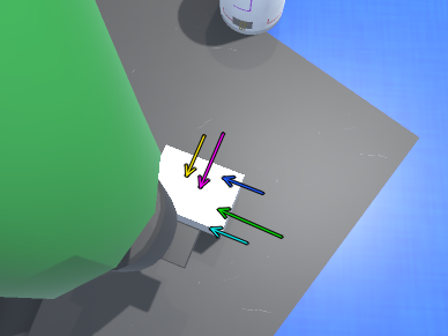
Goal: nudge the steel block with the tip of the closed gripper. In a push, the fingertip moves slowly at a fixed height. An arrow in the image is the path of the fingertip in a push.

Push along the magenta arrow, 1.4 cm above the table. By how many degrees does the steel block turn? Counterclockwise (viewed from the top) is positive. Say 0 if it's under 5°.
0
